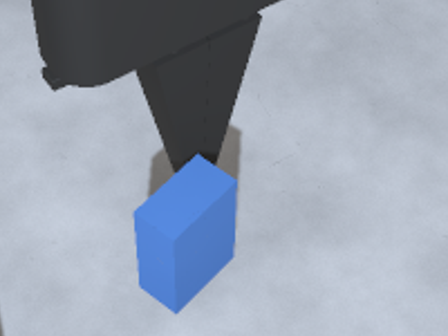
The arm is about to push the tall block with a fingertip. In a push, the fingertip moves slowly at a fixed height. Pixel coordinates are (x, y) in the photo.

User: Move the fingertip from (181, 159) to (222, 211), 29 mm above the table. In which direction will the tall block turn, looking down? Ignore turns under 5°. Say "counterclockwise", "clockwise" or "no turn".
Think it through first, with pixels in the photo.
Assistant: In the photo, it goes mostly down.
The center of mass is at (186, 235).
The push's line passes right of the center of mass.
Pushing down, right of the center of mass, turns it clockwise.
Answer: clockwise
